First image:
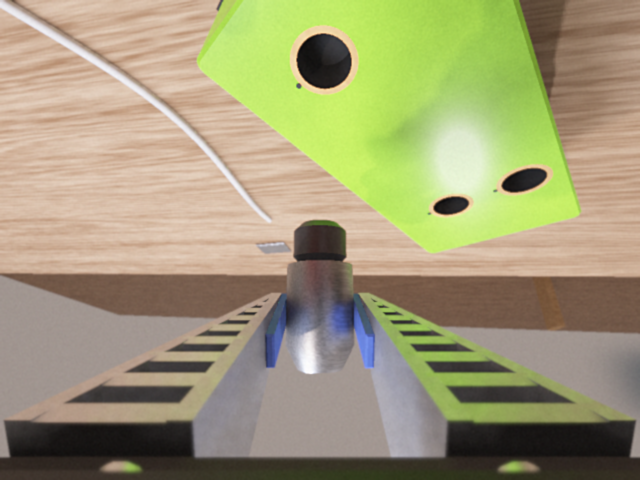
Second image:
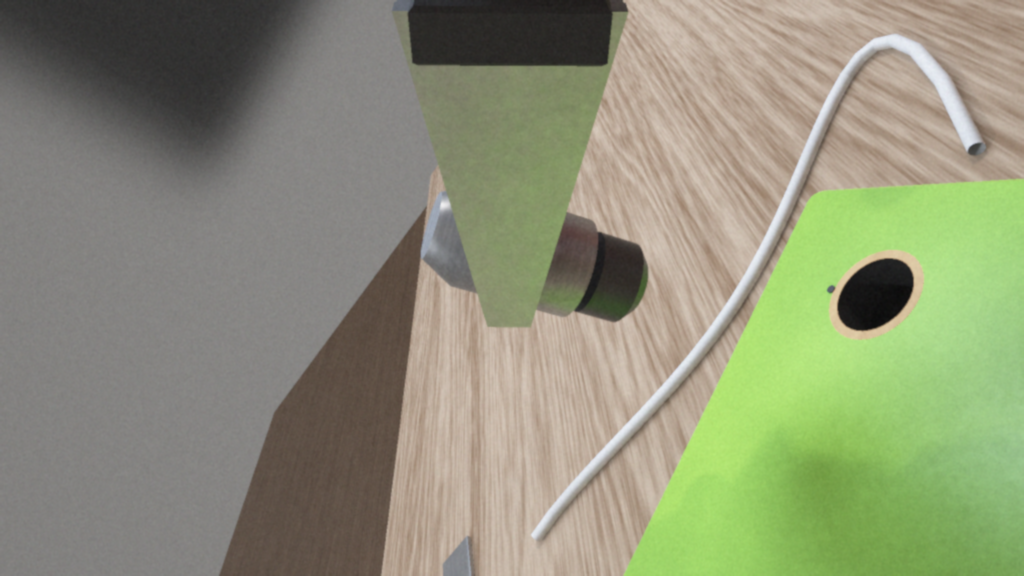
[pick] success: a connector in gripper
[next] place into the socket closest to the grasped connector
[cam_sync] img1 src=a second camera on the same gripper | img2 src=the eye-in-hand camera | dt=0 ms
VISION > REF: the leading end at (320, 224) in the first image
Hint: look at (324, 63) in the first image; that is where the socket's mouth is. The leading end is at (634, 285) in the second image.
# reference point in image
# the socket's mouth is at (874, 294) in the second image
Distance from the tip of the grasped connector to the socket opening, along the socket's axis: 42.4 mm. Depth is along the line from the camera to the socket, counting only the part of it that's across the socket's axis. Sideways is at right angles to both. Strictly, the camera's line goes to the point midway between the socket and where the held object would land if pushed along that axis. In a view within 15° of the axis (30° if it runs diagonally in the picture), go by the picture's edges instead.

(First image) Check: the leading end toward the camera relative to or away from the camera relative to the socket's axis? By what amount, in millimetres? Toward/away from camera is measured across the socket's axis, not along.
29 mm away
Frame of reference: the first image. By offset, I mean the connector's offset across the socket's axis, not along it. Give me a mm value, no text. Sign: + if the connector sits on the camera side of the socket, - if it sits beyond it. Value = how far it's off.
-29
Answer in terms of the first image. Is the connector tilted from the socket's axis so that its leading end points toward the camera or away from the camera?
Toward
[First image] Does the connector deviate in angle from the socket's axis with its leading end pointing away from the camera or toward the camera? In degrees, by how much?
14 degrees toward
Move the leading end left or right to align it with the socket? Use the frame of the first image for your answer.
Left
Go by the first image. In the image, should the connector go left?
Yes
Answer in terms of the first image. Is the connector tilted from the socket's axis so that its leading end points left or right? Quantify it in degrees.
5 degrees left
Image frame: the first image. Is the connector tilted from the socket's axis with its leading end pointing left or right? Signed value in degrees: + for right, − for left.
-5
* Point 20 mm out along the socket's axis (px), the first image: (319, 105)
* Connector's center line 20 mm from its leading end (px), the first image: (320, 283)
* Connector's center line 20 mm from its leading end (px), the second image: (548, 260)
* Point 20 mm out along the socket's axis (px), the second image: (812, 248)
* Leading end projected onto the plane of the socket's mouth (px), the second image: (767, 371)
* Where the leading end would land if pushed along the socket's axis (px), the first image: (327, 135)
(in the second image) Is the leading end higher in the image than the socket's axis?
No
